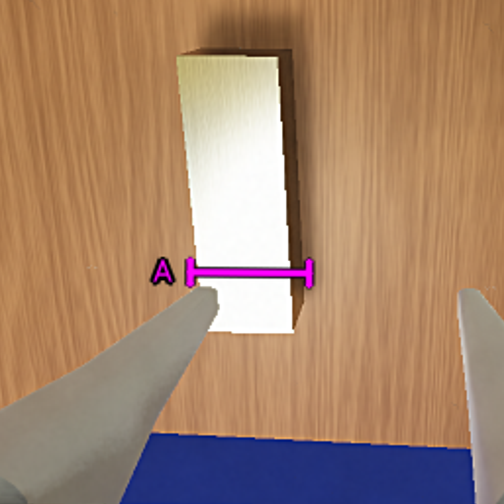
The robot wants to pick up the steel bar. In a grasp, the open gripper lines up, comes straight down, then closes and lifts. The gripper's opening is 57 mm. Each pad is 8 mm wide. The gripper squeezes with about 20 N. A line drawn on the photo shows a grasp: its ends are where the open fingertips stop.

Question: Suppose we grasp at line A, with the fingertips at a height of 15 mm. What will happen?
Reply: It swings in the fingers, since they grip too far from its center of mass.
